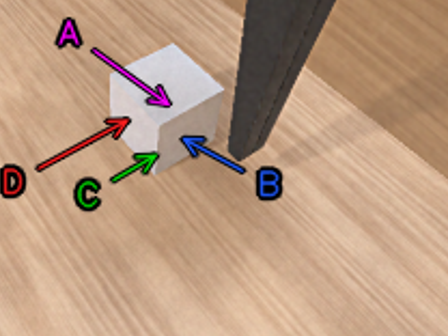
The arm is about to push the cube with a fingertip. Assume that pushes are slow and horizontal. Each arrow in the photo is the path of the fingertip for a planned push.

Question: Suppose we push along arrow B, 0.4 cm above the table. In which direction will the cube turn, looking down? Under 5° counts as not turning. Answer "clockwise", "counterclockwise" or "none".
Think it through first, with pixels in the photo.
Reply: The push goes from (242, 170) to (184, 139).
In the photo, it goes mostly left.
The center of mass is at (164, 109). Projected to the push's height, it's at (162, 127).
The push's line passes through the center of mass.
Pushing left, through the center of mass, slides it with almost no turn.
Answer: none
